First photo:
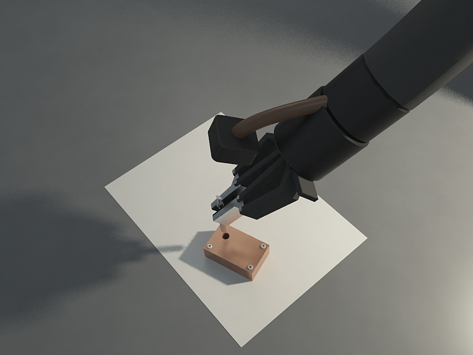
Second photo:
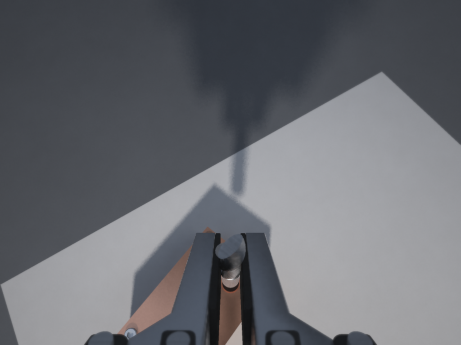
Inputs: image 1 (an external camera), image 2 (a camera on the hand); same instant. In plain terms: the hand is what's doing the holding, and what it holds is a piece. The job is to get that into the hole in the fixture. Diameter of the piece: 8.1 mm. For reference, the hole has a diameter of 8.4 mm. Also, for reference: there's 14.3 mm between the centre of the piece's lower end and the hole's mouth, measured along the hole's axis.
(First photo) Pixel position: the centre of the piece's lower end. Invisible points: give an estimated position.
(224, 230)
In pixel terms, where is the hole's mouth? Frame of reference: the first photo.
(225, 235)
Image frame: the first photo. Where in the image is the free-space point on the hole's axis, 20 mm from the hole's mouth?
(224, 227)
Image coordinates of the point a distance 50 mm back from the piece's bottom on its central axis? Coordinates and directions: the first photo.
(220, 207)
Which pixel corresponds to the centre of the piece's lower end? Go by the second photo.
(230, 278)
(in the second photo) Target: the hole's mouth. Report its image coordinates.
(230, 282)
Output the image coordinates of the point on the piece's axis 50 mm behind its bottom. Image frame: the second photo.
(230, 259)
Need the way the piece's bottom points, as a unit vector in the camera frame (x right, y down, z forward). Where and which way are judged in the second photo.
[0.00, 0.43, 0.90]
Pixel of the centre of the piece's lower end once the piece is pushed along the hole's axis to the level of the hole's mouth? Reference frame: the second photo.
(230, 281)
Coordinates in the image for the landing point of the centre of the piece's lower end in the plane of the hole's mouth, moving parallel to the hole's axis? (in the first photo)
(224, 236)
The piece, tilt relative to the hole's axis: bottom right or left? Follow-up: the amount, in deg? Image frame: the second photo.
0°
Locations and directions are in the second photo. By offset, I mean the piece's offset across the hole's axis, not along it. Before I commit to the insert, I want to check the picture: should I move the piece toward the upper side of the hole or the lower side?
Move it toward the lower side in the picture.
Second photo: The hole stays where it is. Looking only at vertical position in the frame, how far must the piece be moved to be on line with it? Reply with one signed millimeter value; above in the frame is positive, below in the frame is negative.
-0.8 mm
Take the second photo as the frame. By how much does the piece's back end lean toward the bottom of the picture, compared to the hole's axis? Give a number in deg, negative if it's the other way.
-1
